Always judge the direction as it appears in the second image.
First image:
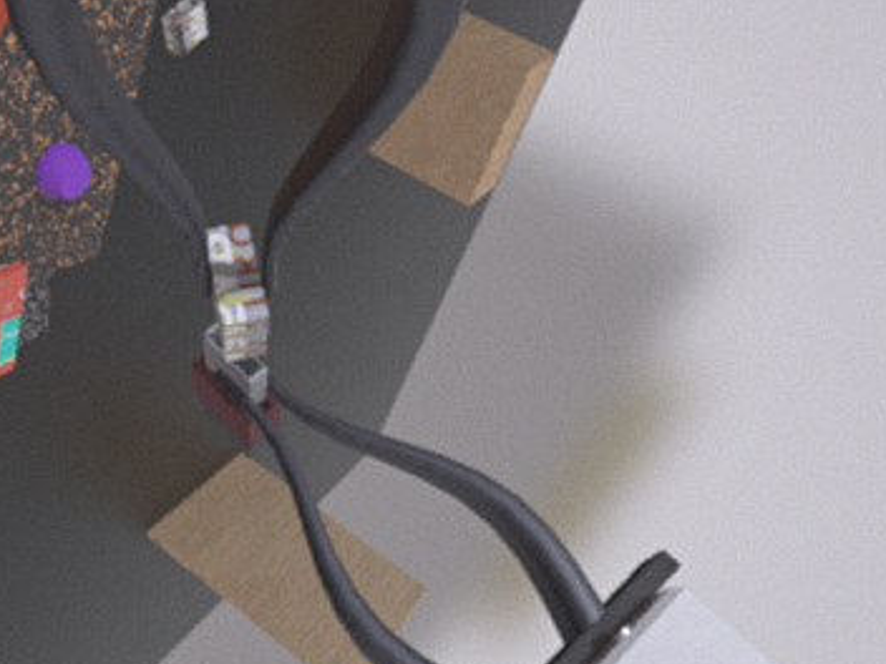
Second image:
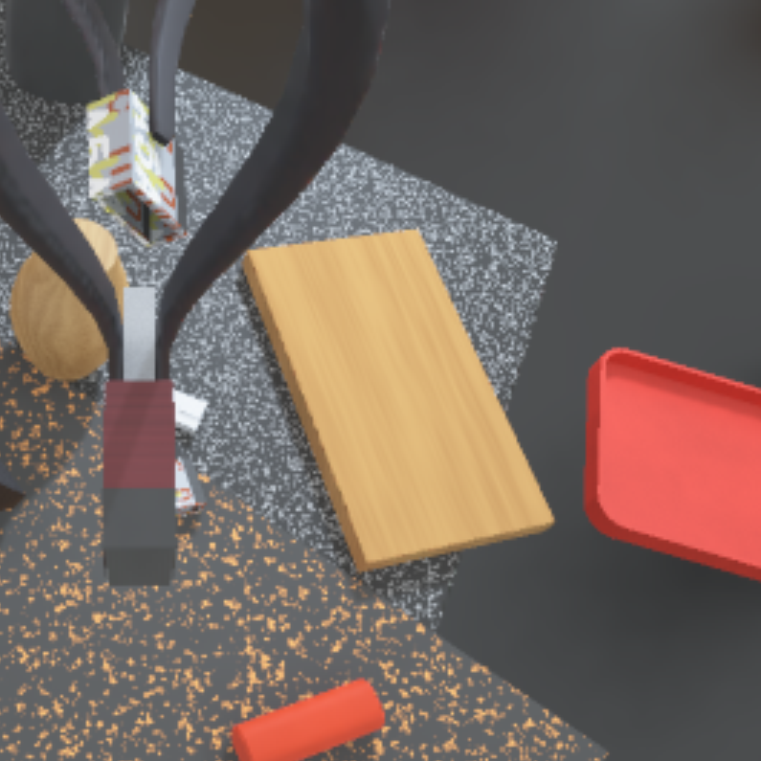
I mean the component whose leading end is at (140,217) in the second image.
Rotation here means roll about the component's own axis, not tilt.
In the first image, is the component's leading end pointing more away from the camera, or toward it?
away
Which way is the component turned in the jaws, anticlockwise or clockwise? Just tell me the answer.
clockwise
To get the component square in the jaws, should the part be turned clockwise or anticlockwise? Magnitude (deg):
10.9° anticlockwise
